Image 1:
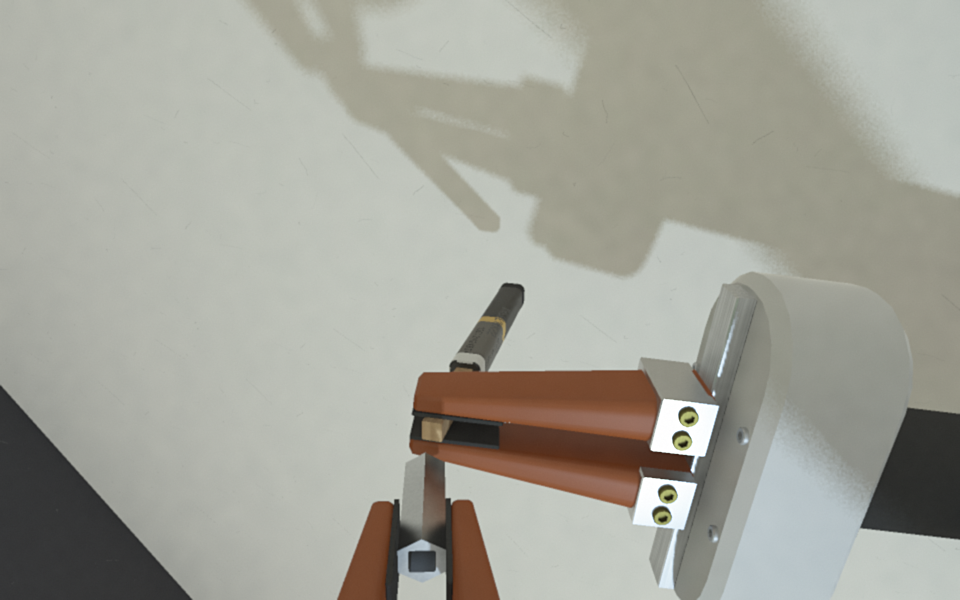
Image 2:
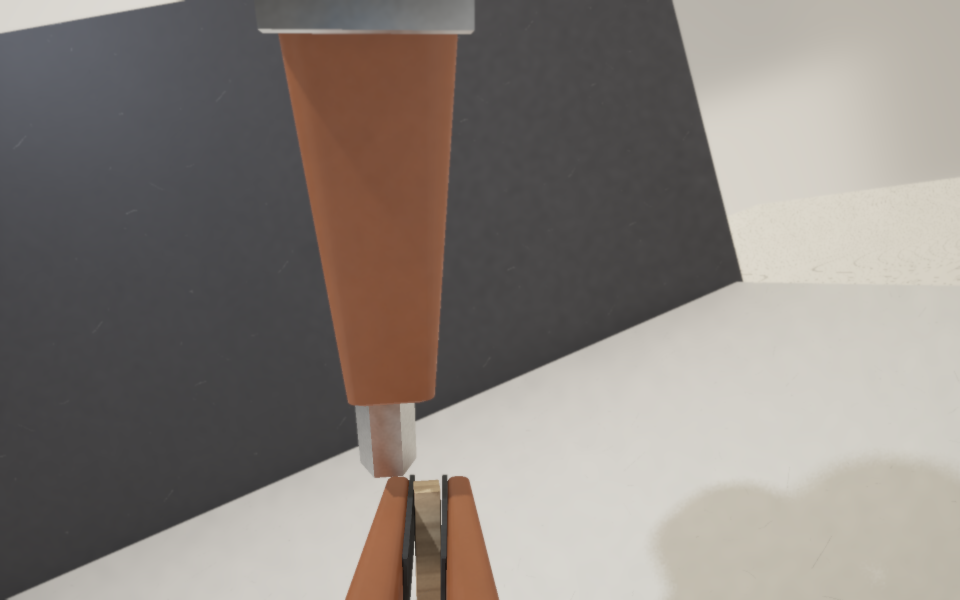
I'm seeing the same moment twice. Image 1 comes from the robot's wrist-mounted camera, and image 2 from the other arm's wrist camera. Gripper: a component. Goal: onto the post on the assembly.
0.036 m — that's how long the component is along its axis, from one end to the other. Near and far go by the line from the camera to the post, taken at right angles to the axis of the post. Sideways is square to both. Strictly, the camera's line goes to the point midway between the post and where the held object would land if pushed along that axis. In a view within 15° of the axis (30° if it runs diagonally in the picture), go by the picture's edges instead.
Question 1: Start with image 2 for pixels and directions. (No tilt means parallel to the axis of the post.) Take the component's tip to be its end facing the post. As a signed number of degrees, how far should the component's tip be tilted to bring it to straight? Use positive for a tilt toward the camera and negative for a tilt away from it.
+16.8°
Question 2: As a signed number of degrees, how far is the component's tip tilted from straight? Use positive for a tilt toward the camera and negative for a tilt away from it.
-16.8°
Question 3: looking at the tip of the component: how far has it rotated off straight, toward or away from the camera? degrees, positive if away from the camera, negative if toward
+16.8°
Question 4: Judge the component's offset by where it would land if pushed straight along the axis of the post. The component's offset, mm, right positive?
-9.1 mm
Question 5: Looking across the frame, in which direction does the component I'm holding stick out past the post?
To the left.
